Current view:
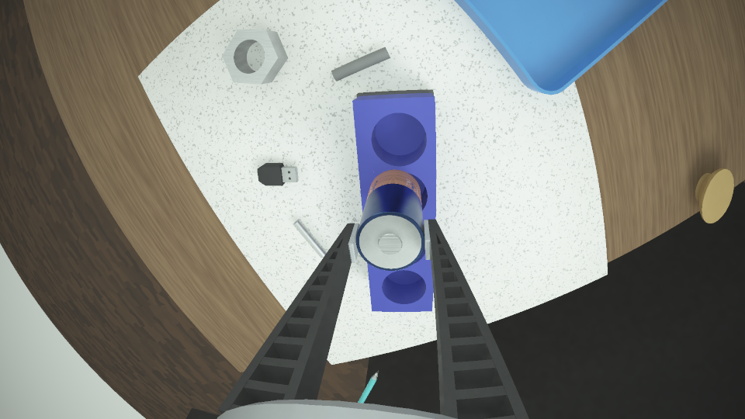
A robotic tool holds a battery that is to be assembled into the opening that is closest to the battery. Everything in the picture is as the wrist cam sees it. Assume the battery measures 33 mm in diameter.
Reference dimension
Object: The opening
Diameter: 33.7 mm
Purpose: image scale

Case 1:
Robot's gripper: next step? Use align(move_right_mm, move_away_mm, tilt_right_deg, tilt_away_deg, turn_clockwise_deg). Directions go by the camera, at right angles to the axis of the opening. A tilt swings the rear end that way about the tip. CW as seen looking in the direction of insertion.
align(4.4, 1.9, 0, 0, 0)
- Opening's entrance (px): (401, 196)
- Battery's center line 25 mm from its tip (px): (393, 210)
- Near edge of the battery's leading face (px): (396, 169)
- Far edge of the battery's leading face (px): (393, 216)
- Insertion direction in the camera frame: [0.11, -0.43, 0.90]
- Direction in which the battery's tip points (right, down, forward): [0.11, -0.43, 0.90]
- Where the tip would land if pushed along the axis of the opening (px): (394, 193)
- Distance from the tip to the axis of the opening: 5 mm
